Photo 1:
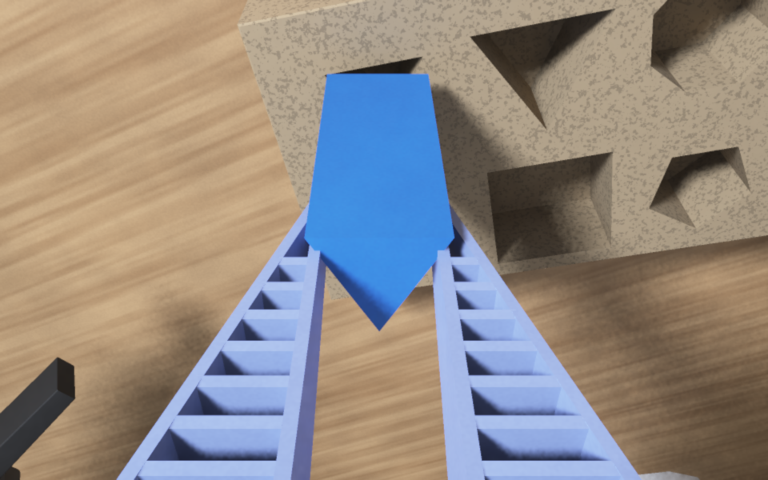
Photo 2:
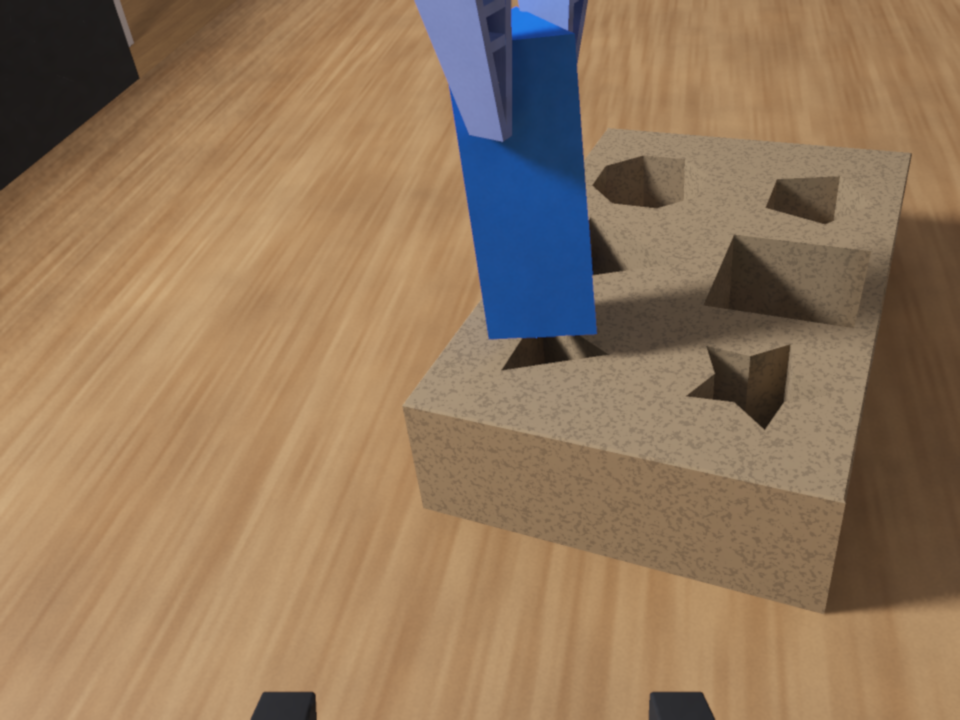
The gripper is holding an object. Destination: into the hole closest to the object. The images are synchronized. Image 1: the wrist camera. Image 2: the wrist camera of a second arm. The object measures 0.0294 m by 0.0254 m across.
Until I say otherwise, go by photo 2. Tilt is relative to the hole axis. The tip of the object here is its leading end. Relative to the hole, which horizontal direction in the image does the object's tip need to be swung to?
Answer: Left
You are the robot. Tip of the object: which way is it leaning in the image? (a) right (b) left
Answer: a
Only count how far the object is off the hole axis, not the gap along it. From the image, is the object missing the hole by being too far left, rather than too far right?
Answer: Yes
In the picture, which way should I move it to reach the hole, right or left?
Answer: right
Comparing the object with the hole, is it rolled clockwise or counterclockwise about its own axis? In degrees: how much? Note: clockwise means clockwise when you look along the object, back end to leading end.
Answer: 11° clockwise
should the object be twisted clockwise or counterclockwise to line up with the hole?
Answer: counterclockwise
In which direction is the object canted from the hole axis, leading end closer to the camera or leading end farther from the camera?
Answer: Closer
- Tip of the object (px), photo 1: (377, 101)
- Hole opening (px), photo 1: (378, 92)
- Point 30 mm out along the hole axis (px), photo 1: (378, 142)
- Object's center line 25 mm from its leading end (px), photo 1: (378, 141)
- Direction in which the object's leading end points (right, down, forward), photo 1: [-0.01, -0.60, 0.80]
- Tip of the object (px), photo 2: (543, 319)
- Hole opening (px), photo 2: (549, 344)
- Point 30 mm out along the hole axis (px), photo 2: (543, 253)
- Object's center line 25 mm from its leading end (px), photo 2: (534, 240)
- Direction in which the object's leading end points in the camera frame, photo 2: [0.13, 0.80, 0.59]
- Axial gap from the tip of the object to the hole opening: 0.0084 m
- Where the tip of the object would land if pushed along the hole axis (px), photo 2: (545, 343)
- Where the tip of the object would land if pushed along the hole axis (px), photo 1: (377, 88)
